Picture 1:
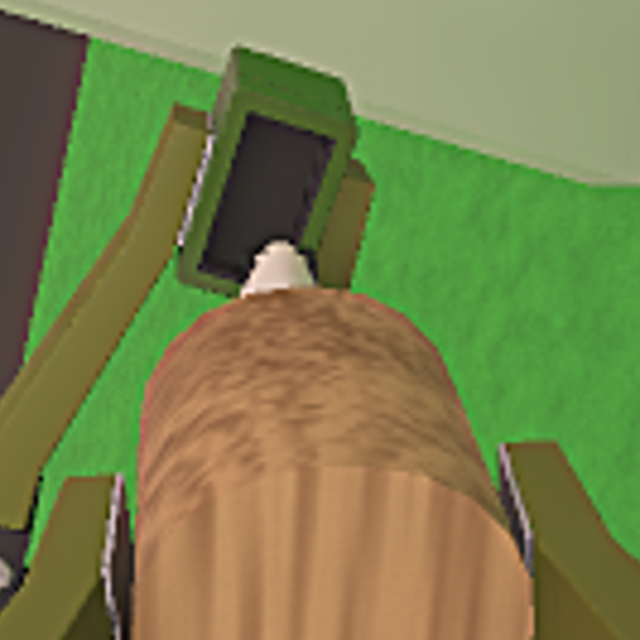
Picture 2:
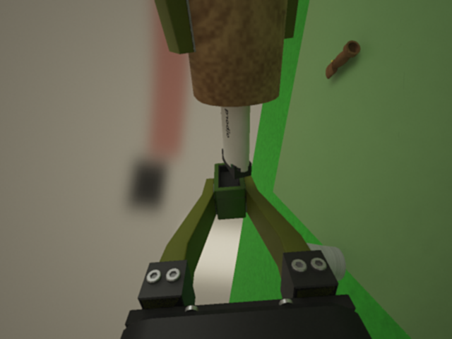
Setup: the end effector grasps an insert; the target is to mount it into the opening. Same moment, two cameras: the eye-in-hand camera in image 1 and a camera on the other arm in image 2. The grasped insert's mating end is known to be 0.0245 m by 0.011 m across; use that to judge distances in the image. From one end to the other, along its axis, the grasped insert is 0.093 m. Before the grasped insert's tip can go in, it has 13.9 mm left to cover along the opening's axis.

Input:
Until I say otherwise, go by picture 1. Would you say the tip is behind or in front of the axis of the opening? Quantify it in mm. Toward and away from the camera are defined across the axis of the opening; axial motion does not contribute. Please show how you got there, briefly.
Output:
Picture 1: tip at (275, 316), opening at (265, 206)
Picture 2: tip at (236, 167), opening at (228, 174)
Let g be the gap along the axis, d the offset away from picture 1's camera, and s the offset to the right in picture 1
s ≈ -0.1 mm
In picture 1 it looks 17.5 mm out along the axis: 0.33 g + 0.94 d = 17.5
In picture 2 it looks 4.0 mm out along the axis: 0.81 g - 0.53 d + 0.23 s = 4.0
Solving: g = 13.9 mm, d = 13.7 mm
So: Behind, 13.7 mm
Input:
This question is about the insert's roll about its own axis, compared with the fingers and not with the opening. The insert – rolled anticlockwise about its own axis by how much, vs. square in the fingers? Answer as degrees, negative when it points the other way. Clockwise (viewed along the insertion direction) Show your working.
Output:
Across its tip, its midline runs from (242, 316) to (307, 316)
Square in the fingers, that would run from (242, 319) to (307, 313)
So it's rolled about 7° clockwise
So: -7
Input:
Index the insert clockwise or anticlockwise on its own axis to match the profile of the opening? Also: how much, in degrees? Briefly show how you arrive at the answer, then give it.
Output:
Across its tip, its midline runs from (242, 316) to (307, 316)
Matched to the opening, that would run from (244, 307) to (305, 324)
So it's rolled about 16° anticlockwise
So: Clockwise, 16 degrees
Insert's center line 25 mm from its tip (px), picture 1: (286, 384)
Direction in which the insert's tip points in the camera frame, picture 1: [-0.09, -0.48, 0.87]
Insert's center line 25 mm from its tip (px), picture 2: (235, 132)
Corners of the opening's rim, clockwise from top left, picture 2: (219, 165), (235, 164), (238, 185), (219, 186)
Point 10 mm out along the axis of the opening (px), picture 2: (227, 163)
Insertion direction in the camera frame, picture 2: [0.07, 0.83, 0.56]
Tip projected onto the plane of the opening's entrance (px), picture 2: (236, 184)
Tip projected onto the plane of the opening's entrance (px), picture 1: (272, 283)
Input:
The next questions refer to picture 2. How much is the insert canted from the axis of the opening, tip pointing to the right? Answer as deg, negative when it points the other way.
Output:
-1
